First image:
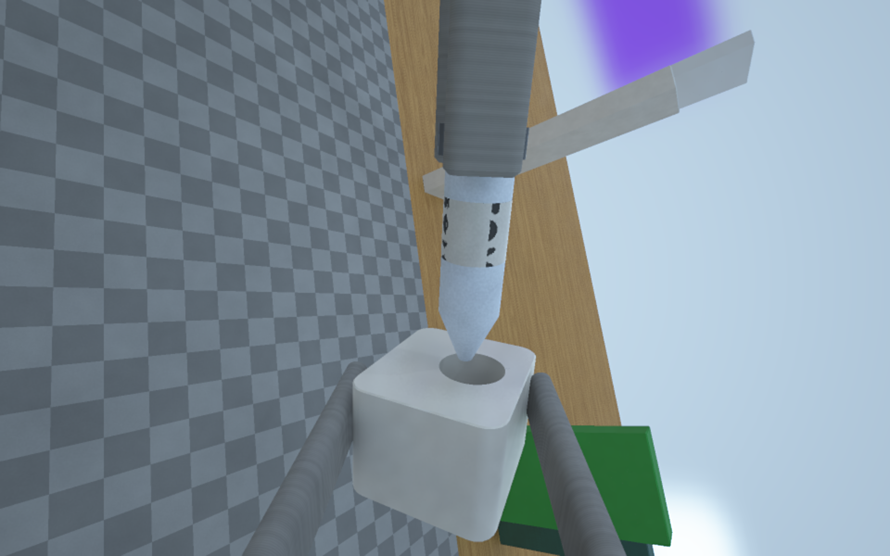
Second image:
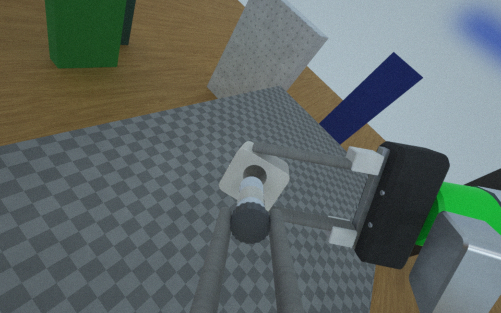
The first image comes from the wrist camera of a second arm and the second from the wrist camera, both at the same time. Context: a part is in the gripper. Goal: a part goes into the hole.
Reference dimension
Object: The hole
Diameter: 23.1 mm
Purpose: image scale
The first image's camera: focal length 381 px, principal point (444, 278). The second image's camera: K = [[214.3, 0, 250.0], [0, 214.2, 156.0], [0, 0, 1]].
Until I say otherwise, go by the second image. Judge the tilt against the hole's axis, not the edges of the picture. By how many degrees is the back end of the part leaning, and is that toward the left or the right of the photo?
7°, toward the right.

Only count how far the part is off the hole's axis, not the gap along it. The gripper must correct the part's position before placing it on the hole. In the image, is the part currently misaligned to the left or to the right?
To the left

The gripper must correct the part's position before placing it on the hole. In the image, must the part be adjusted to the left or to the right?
To the right

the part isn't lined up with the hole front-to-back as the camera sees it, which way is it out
back, away from the camera

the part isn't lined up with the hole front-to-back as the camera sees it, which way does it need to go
forward, toward the camera

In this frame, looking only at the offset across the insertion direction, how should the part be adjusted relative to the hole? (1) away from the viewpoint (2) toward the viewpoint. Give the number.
2
